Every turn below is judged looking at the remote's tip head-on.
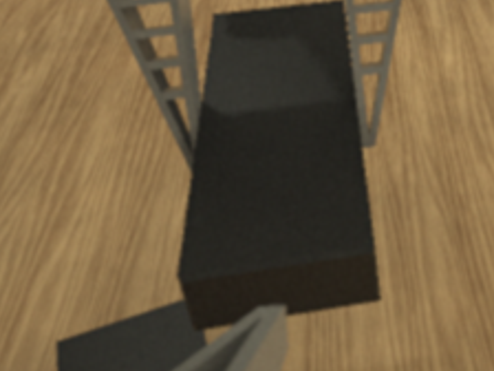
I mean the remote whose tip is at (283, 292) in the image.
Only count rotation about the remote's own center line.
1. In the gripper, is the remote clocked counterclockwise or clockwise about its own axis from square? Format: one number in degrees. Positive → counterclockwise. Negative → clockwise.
0
